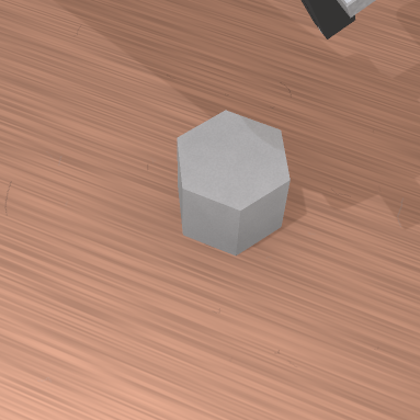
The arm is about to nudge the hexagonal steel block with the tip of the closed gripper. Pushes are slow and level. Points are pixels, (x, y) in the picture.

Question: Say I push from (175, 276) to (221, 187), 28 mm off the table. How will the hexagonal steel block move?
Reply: It slides along with almost no turn.

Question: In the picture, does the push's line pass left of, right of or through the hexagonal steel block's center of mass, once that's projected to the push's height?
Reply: Through it

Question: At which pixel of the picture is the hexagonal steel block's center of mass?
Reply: (230, 183)

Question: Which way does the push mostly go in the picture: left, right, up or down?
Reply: up
